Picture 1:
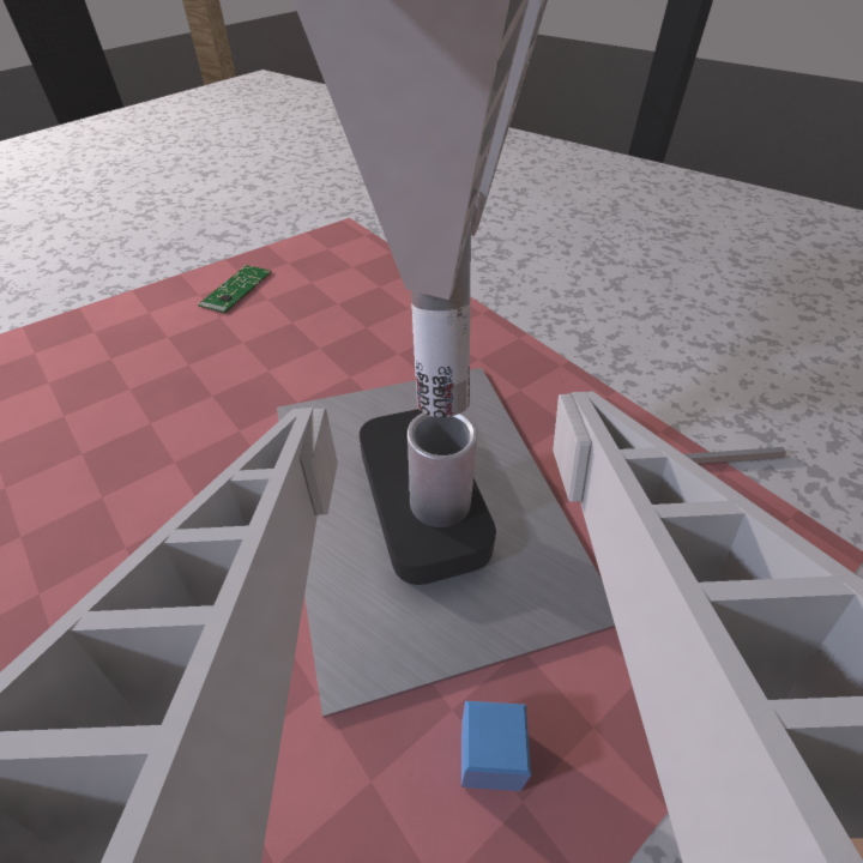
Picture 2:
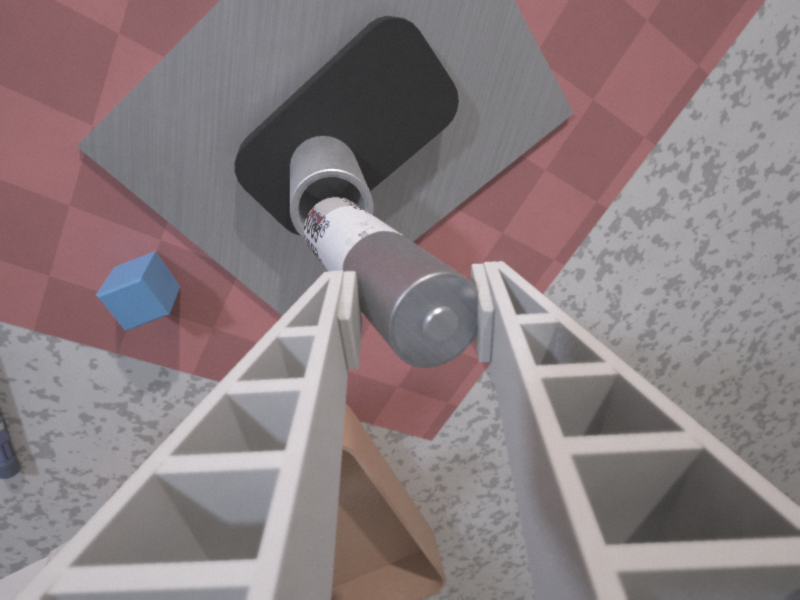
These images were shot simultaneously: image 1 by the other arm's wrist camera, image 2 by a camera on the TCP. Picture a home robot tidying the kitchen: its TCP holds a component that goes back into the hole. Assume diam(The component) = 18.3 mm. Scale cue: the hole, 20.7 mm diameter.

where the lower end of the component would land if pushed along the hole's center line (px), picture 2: (331, 210)
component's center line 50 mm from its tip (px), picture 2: (404, 291)
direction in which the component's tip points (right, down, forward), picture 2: [-0.39, -0.37, 0.84]
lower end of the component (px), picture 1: (443, 404)
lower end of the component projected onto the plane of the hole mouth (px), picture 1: (442, 432)

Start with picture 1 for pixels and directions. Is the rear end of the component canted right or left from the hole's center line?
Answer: left

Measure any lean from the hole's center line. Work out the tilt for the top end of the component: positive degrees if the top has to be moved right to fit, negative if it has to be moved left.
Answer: +3°
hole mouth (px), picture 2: (332, 210)

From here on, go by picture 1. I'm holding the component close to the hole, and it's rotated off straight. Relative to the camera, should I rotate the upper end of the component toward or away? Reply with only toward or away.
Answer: toward
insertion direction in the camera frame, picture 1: [0.00, 0.68, 0.73]
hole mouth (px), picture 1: (442, 432)
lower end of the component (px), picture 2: (335, 229)
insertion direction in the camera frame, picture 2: [-0.19, -0.51, 0.84]
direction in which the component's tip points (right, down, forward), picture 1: [0.04, 0.84, 0.54]
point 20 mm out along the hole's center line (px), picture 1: (443, 392)
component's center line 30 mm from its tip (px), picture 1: (441, 322)
